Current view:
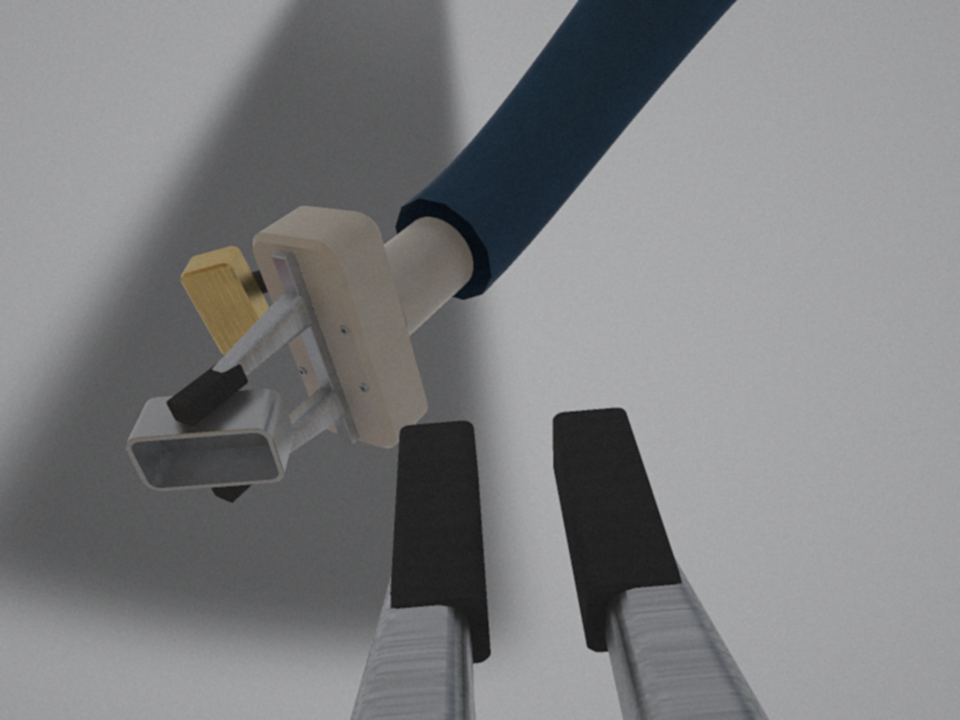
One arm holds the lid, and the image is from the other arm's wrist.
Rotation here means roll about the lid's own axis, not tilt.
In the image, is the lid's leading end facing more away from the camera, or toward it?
toward
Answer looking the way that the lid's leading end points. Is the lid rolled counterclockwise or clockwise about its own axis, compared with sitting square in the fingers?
counterclockwise
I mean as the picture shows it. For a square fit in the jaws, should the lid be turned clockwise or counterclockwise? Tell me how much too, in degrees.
6° counterclockwise
